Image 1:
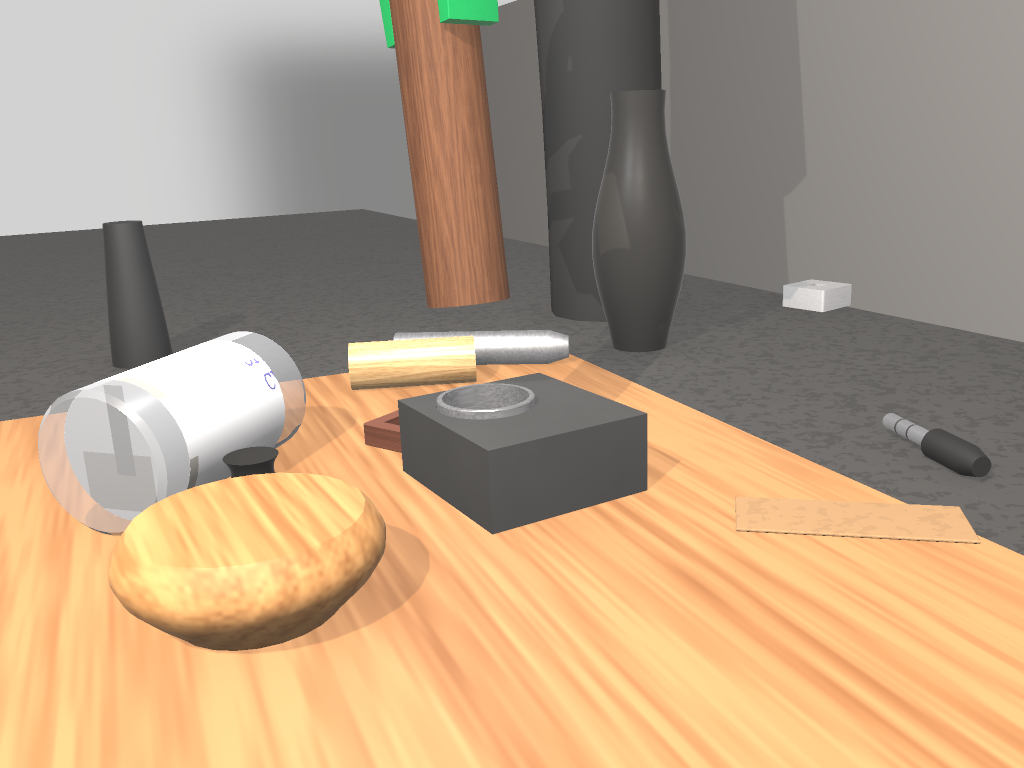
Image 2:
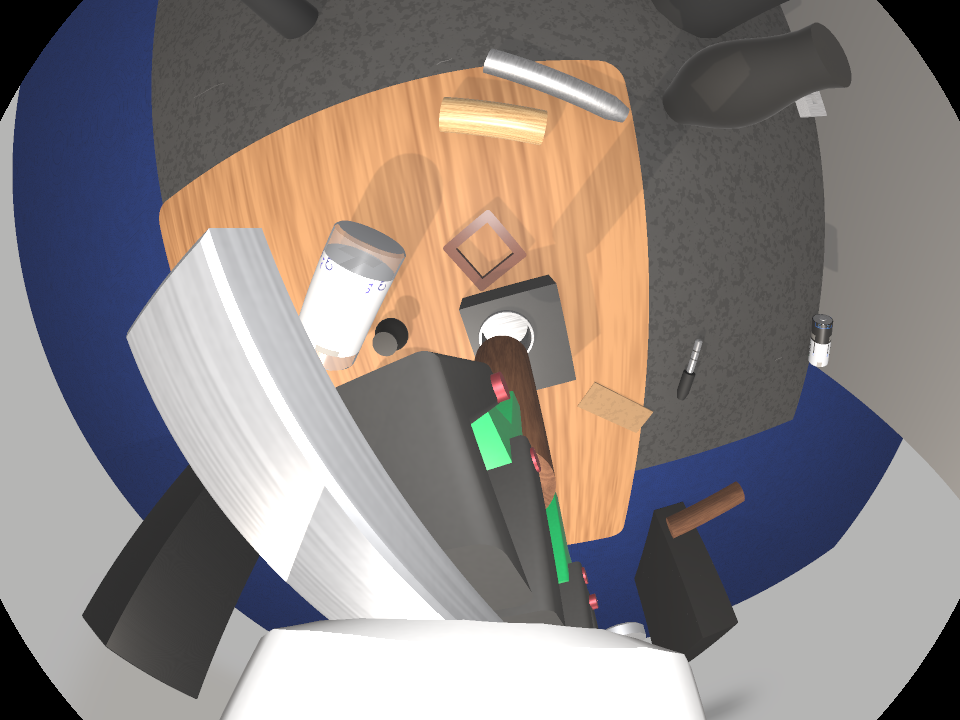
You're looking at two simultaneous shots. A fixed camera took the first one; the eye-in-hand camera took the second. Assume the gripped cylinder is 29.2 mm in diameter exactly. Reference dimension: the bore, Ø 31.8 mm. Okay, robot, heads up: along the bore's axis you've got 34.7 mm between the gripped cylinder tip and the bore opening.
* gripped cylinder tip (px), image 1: [468, 302]
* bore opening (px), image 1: [485, 396]
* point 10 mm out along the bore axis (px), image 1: [484, 369]
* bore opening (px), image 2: [506, 338]
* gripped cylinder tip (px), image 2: [502, 361]
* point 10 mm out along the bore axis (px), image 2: [507, 344]
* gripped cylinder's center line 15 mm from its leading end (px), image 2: [501, 371]
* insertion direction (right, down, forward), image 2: [0.02, -0.43, 0.90]
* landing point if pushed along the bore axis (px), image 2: [500, 337]
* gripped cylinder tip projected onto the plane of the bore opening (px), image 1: [474, 397]
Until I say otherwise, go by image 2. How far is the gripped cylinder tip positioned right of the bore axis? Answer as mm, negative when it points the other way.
-4.0
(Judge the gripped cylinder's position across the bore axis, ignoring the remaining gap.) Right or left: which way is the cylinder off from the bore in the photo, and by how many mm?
Left, 4.0 mm
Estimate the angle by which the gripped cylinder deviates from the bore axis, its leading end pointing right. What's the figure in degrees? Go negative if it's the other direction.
1
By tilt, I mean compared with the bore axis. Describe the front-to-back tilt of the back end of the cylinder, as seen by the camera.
Leaning toward the camera
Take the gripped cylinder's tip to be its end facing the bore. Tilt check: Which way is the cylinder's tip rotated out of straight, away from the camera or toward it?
The tip is rotated 7° away from the camera.
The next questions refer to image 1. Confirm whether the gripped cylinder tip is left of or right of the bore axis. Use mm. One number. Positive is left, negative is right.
4.2
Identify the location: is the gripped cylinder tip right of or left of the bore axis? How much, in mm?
left, 4.2 mm
